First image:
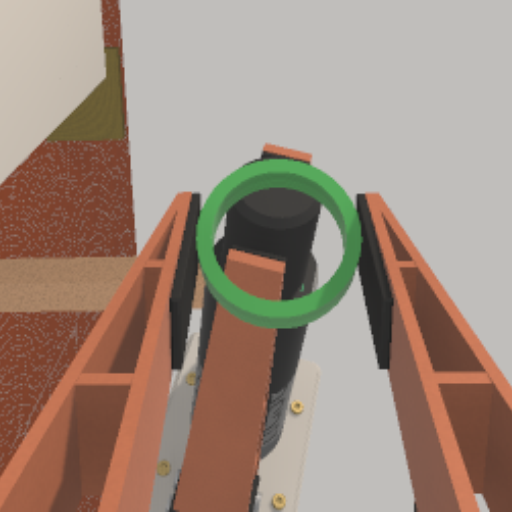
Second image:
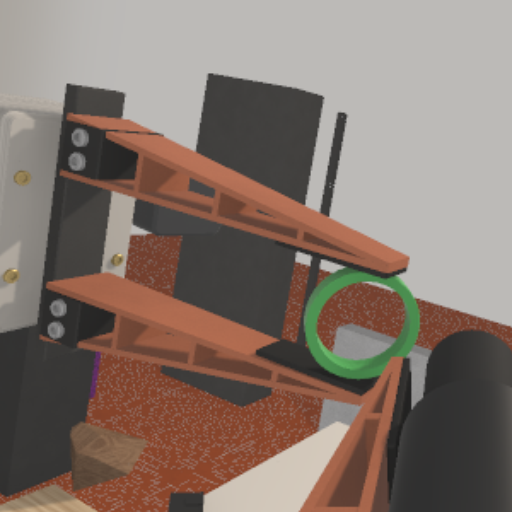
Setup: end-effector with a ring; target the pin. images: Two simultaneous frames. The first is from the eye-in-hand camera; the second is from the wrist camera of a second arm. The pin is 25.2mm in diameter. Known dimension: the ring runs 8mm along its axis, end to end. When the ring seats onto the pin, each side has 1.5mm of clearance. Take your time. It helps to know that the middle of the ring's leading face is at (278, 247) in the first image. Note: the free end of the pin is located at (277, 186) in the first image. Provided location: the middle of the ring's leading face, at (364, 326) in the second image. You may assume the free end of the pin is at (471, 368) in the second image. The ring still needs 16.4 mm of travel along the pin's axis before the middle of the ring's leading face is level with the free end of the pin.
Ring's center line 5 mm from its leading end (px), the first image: (278, 237)
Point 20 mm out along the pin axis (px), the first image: (286, 131)
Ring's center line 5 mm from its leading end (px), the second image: (362, 320)
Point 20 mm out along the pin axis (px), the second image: (470, 337)
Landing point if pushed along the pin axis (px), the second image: (355, 351)
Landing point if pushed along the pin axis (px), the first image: (270, 292)
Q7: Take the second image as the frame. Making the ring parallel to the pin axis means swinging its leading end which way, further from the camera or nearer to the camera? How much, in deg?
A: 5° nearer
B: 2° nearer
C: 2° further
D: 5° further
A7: D
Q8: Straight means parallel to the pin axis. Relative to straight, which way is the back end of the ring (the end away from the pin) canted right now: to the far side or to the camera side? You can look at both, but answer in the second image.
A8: Far side
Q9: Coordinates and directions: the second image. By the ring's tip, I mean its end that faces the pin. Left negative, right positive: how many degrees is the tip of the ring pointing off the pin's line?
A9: 16°
